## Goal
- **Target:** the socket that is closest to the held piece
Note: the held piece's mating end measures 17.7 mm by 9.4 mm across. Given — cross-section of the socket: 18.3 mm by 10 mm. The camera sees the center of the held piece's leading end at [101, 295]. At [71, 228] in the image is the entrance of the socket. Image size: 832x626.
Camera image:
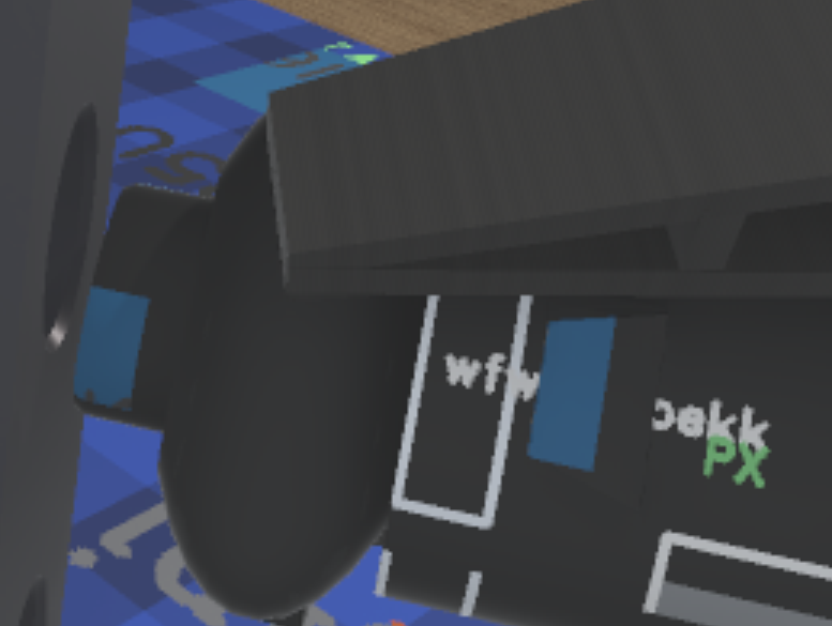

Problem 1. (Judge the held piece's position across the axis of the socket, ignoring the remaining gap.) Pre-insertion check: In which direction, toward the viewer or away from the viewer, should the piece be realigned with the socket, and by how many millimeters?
Toward the viewer, 4.1 mm
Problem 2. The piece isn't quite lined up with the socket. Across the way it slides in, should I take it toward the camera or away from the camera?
toward
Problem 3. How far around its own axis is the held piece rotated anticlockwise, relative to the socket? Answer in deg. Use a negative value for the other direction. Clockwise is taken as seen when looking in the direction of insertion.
-29.9
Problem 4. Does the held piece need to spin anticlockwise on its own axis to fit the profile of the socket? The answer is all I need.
Yes
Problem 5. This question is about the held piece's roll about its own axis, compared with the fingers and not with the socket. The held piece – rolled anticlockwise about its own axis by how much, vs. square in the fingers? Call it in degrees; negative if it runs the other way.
30.7
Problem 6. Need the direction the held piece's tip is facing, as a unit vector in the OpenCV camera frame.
[-0.97, -0.18, 0.14]
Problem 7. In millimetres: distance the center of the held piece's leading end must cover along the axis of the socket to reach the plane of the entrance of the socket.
2.5 mm
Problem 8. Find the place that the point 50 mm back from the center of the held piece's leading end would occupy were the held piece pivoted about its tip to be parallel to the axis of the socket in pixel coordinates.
[774, 439]
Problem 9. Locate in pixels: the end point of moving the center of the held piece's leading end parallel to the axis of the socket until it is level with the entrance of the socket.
[70, 288]
